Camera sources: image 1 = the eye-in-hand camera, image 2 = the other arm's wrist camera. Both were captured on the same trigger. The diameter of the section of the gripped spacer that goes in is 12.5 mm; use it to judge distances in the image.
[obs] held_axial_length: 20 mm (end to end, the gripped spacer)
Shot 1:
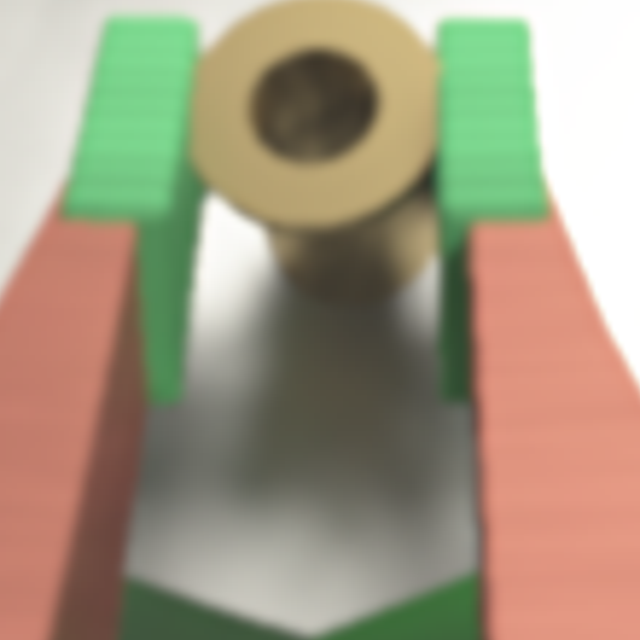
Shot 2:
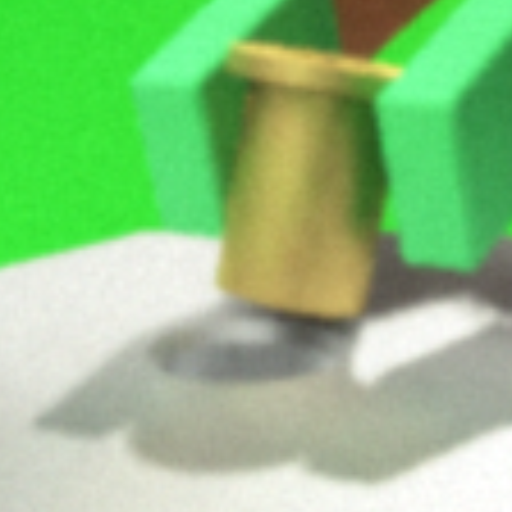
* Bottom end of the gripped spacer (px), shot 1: (354, 226)
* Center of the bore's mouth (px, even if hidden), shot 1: (350, 161)
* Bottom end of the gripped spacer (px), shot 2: (288, 298)
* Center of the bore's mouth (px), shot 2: (246, 350)
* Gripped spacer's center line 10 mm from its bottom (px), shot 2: (311, 178)
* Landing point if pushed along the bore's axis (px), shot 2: (289, 323)
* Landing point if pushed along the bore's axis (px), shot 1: (355, 244)
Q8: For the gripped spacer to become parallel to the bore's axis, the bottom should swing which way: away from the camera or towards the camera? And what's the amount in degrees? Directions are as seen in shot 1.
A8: 13 degrees towards
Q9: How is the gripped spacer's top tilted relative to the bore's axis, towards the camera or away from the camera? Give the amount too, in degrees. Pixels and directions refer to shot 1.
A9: 13 degrees towards
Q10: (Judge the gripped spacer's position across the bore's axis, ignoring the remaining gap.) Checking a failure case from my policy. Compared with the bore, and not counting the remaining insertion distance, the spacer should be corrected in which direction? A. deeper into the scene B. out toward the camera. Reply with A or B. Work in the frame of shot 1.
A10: A
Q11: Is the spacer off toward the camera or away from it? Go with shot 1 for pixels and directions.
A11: toward
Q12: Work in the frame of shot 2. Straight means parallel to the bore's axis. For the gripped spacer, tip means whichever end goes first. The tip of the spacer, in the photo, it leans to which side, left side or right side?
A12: left
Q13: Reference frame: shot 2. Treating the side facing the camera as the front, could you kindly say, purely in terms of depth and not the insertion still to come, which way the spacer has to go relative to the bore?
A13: Toward the front
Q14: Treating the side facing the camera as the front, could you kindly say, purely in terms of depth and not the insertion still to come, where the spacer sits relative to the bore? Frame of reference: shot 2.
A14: Behind it
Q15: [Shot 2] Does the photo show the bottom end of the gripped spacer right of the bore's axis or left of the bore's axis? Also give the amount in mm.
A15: 3.4 mm right
